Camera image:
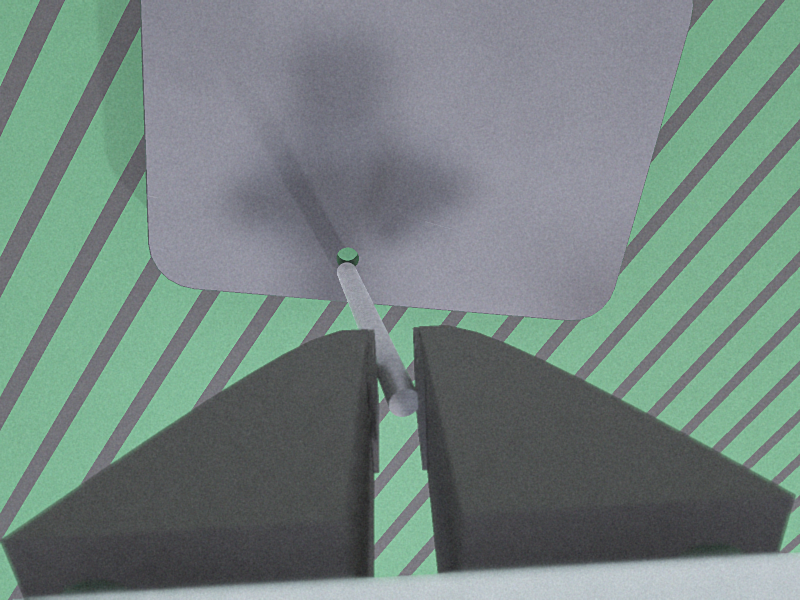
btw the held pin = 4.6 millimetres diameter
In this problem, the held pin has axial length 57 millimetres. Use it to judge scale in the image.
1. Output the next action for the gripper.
Tilt the held pin's tail end 8° left, pivoting on its tip. Move the held pin 2.5 mm towards the camera. Then push it straight in.
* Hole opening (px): (347, 258)
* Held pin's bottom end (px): (346, 271)
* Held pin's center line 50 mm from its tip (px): (393, 378)
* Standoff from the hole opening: 2.4 mm
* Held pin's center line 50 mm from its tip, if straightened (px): (349, 374)
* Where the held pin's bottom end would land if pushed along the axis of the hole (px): (346, 268)
